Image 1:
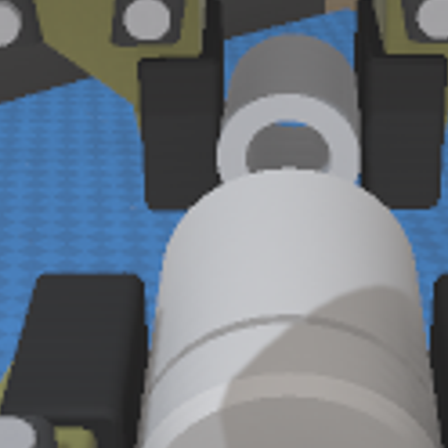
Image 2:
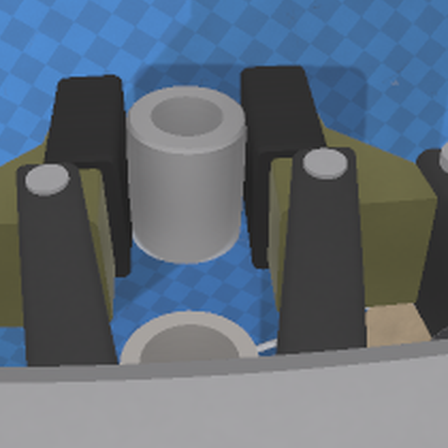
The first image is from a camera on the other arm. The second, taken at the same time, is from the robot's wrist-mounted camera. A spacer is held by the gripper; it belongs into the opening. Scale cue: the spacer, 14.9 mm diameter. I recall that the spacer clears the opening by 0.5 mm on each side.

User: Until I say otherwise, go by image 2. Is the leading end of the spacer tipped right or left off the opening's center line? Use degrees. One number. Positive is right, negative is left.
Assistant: -2

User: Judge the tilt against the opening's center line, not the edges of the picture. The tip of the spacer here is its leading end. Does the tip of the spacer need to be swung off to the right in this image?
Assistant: Yes.

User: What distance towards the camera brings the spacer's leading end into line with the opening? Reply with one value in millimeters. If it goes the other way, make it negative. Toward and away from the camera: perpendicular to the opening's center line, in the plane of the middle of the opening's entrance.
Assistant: +1.9

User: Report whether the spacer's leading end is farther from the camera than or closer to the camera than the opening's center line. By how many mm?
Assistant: farther, 1.9 mm
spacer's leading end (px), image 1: [288, 159]
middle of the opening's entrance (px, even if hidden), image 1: [289, 281]
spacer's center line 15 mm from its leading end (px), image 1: [292, 102]
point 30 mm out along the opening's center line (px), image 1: [289, 131]
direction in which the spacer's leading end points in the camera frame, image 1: [-0.03, 0.59, -0.81]
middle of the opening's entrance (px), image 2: [189, 362]
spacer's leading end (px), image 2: [185, 225]
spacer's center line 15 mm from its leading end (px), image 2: [186, 134]
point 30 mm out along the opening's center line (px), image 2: [185, 219]
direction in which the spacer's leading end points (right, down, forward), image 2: [-0.02, 0.83, 0.56]
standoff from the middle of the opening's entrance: 27.2 mm
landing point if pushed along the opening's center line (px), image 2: [188, 353]
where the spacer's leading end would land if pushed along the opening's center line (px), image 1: [288, 300]
